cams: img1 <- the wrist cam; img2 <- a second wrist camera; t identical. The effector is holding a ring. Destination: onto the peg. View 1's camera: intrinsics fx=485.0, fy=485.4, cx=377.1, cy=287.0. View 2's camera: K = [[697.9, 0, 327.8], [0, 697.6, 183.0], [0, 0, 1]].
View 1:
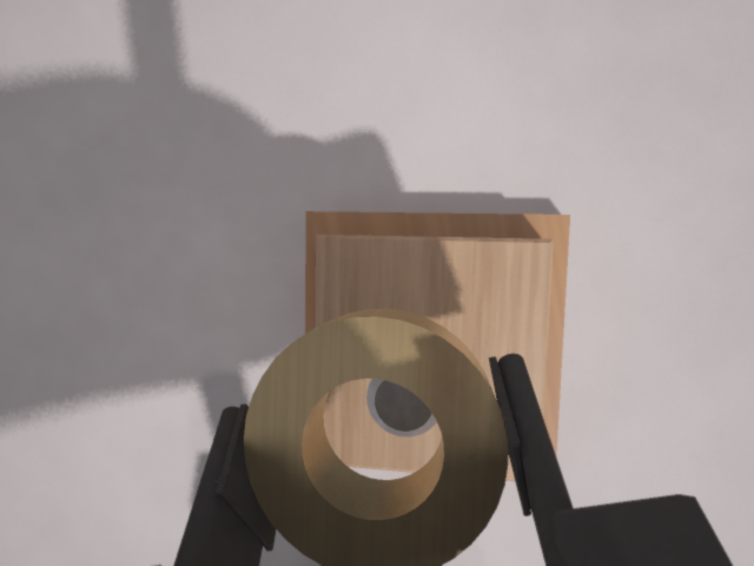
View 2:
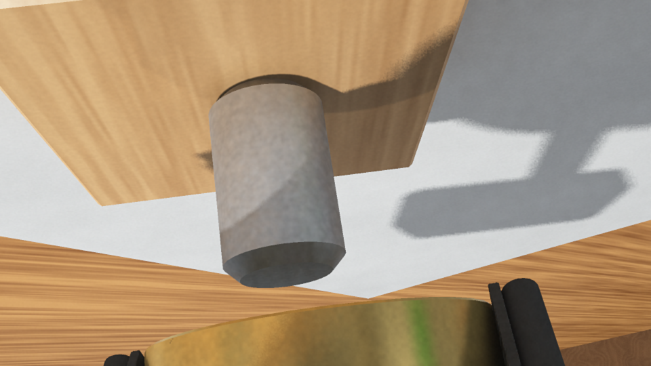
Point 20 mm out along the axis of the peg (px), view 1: [392, 441]
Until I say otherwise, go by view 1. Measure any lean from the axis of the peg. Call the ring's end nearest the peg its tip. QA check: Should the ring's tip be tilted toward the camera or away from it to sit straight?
The tip should be tilted 3° toward the camera.
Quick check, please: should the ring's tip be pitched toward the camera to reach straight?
Yes
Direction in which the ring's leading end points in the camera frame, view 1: [0.13, -0.05, 0.99]
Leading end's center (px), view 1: [382, 420]
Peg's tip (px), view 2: [286, 275]
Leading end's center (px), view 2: [320, 332]
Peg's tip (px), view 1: [403, 402]
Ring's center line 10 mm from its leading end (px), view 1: [375, 439]
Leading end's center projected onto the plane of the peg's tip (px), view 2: [312, 270]
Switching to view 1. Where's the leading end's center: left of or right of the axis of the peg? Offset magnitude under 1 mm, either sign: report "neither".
Left
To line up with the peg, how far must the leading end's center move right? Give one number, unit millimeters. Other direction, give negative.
3
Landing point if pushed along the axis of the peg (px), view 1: [387, 406]
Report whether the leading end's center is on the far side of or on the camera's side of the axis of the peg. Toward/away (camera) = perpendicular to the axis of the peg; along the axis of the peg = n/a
Far side
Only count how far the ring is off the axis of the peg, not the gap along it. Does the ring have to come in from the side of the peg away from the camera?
Yes
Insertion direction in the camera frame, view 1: [0.14, -0.09, 0.99]
